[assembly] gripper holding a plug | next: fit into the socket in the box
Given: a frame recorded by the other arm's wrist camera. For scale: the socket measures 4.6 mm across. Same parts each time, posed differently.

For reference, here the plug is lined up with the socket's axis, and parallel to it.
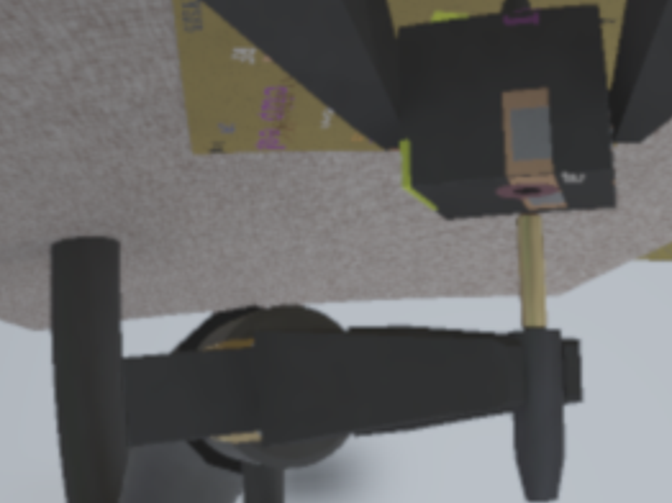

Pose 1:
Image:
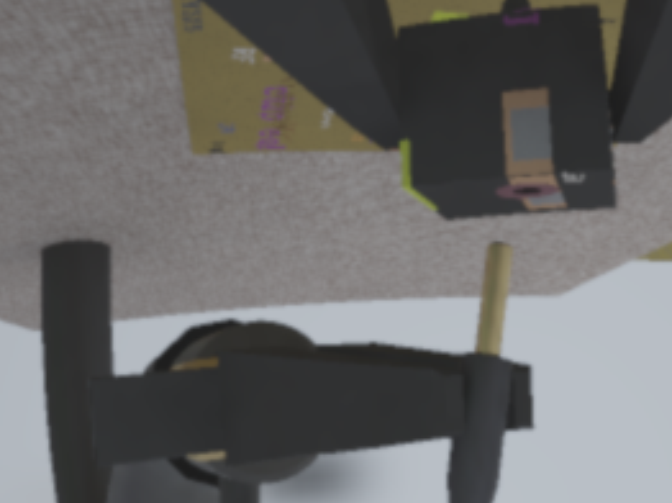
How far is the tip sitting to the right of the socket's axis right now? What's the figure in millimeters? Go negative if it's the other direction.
-5
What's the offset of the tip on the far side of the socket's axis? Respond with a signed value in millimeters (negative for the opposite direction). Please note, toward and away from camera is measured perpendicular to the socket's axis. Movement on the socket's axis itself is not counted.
+1
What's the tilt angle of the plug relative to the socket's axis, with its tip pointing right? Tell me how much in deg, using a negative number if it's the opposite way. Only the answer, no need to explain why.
+9
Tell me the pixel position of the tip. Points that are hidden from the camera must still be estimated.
(500, 244)

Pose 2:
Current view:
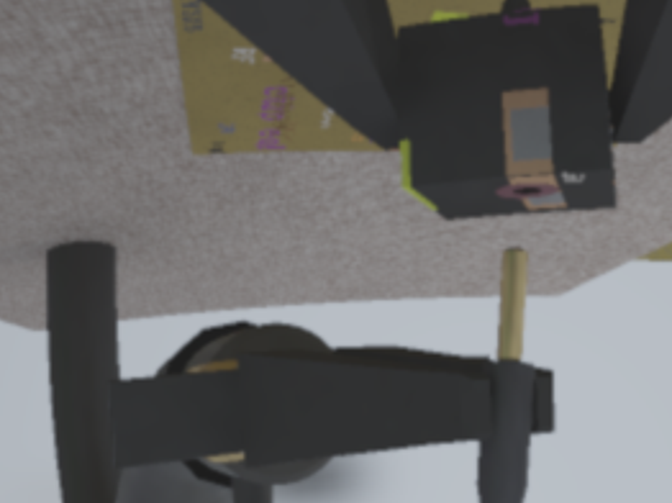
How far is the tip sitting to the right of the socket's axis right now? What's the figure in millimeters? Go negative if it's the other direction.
-2
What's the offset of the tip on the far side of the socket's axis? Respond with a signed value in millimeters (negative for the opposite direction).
+3
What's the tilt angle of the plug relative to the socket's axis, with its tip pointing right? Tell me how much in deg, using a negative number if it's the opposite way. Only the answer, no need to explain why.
+6
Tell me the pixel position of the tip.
(515, 249)

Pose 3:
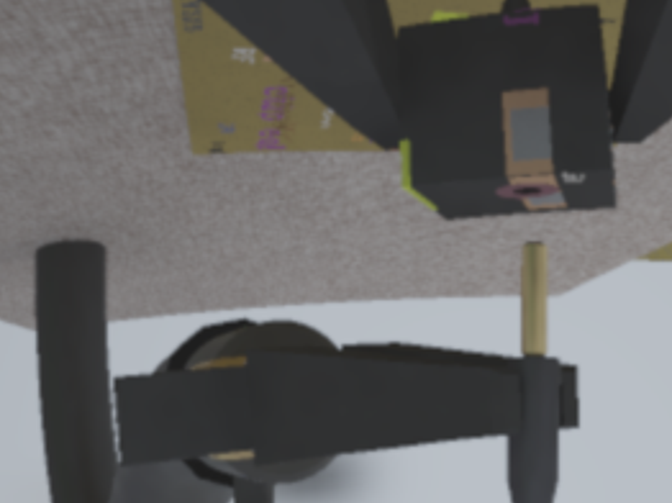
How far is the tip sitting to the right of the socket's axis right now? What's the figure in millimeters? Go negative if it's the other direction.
+1
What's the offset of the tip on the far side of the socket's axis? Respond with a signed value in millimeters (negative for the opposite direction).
+2
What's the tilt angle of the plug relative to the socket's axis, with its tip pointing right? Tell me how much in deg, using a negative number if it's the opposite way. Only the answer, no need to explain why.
+3
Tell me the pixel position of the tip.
(534, 243)

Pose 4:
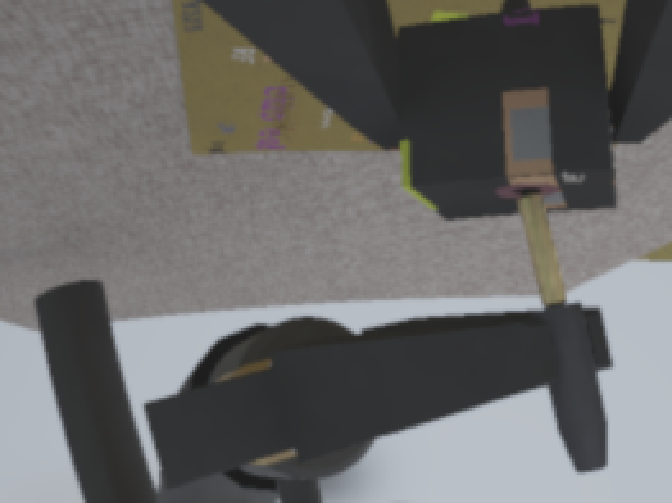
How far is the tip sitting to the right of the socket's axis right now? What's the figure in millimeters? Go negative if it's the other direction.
0
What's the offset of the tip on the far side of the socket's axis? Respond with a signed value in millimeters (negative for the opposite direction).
+1
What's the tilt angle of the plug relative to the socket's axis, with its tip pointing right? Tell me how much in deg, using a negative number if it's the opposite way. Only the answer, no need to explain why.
-10
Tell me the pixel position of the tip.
(528, 194)

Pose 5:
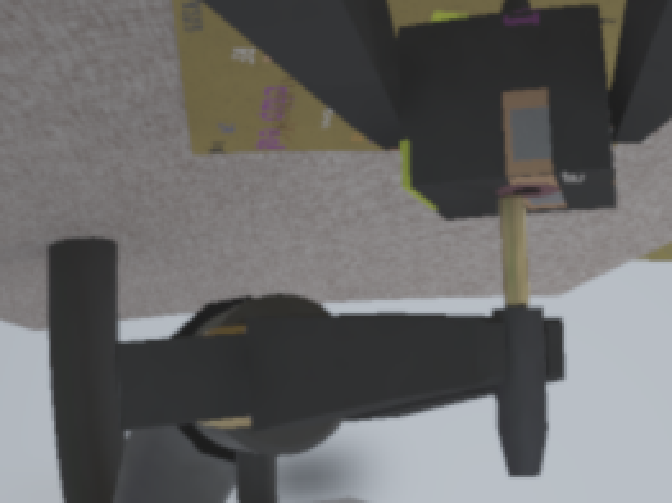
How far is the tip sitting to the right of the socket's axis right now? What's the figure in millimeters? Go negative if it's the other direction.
-2
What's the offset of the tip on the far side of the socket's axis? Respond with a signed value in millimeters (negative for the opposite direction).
+2
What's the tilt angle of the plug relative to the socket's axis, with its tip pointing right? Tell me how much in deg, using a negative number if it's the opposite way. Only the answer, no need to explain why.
0
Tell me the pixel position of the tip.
(511, 195)

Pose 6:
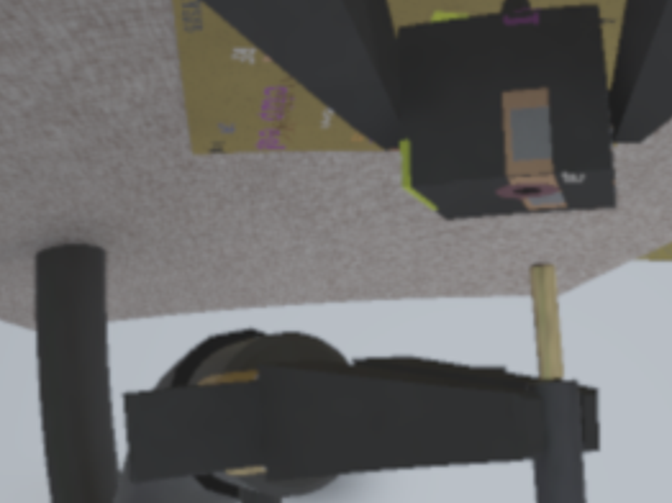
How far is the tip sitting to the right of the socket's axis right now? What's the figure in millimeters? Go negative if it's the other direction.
+2
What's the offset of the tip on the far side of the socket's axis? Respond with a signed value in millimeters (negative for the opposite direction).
0
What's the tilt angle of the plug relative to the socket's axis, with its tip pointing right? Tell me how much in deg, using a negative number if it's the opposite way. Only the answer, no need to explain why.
-2
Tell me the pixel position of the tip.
(541, 263)

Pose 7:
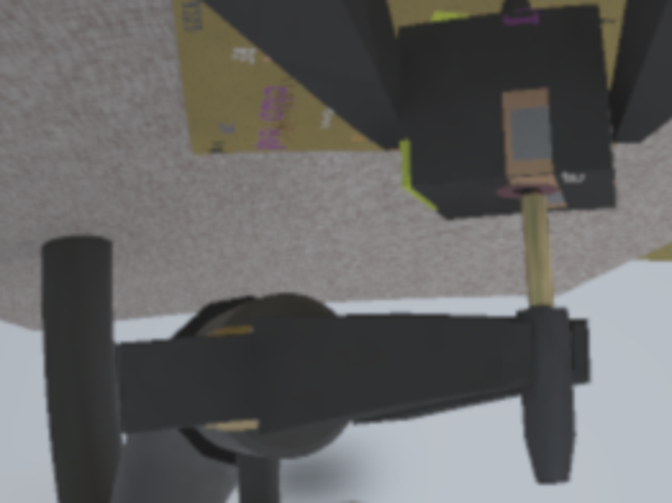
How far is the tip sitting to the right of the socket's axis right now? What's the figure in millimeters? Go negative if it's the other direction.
+1
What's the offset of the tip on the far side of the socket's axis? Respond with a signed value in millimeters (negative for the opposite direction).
-1
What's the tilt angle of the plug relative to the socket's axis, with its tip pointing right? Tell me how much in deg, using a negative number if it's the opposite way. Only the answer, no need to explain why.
-1
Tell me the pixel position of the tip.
(533, 193)
